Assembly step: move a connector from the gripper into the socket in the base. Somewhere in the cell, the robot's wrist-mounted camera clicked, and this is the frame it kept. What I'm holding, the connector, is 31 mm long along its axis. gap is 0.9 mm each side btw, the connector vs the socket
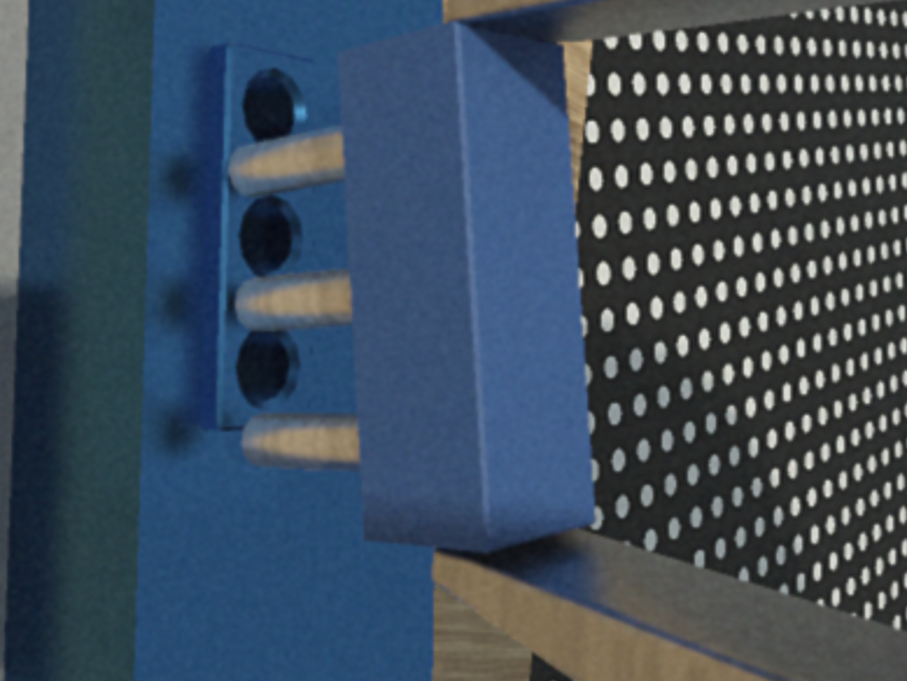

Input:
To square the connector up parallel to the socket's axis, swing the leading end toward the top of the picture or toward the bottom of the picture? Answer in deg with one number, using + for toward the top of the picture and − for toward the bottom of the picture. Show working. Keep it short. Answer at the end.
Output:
Leading end at (255, 304)
30 mm back along its center line: (521, 282)
If it were straight, that would be at (525, 304)
The difference has a component of 22.9 px toward the top of the picture
At about 13.61 px/mm, that's 22.9 / 13.61 = 1.7 mm
Its rear end leans asin(1.7 / 30) = 3° that way, so its leading end points toward the bottom of the picture
So: 3

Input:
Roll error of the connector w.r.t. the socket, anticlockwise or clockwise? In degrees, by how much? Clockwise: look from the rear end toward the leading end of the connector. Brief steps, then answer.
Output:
Across its leading end, its midline runs from (248, 147) to (263, 464)
Matched to the socket, that would run from (254, 148) to (257, 465)
So it's rolled about 3° anticlockwise
So: 3 degrees anticlockwise

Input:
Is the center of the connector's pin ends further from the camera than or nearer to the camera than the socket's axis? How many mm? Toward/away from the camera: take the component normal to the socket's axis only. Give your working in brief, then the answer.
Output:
Leading end at (255, 304), socket at (271, 237)
Gap along the axis ≈ 2.6 mm
Pushed straight in, it lands at (236, 304)
Its miss has a component of 36.4 px nearer to the camera
Scale that way ≈ 8.28 px/mm
Offset = 36.4 / 8.28 = 4.4 mm
So: 4.4 mm nearer
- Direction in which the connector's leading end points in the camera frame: [-0.73, 0.09, 0.67]
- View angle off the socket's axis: 42 degrees
